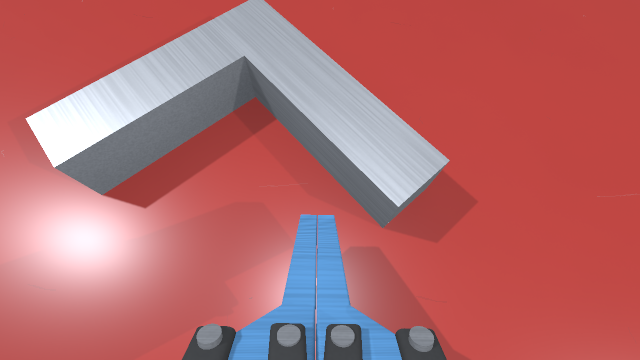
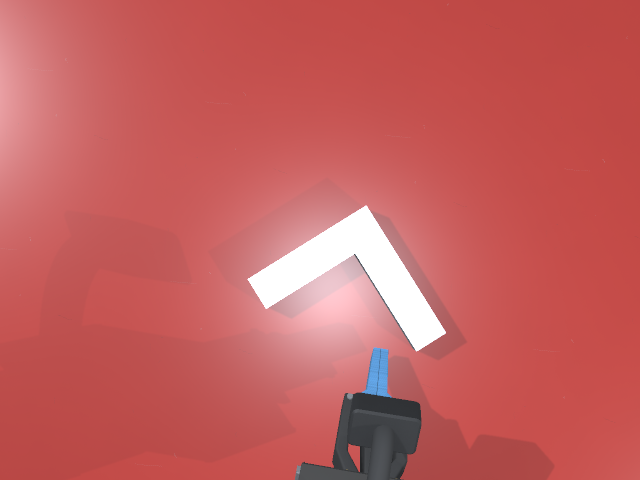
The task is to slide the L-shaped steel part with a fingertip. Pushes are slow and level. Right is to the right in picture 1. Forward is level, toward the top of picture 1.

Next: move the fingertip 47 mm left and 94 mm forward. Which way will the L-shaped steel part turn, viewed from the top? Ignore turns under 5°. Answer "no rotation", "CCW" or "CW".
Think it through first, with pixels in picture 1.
The push goes from [317, 235] to [219, 41].
In picture 1, it goes mostly up.
The center of mass is at [251, 104]. Projected to the push's height, it's at [249, 98].
The push's line passes through the center of mass.
Pushing up, through the center of mass, slides it with almost no turn.
Answer: no rotation
